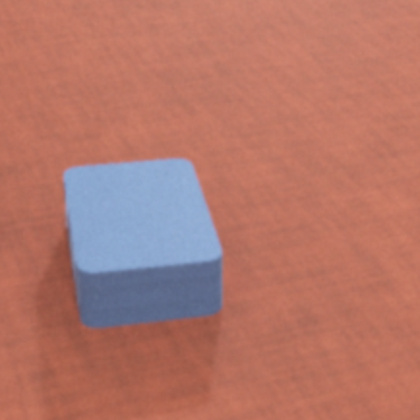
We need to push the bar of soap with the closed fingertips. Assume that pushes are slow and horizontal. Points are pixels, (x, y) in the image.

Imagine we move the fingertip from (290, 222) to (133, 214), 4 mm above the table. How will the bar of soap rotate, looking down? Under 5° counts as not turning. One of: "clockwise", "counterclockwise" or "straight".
counterclockwise
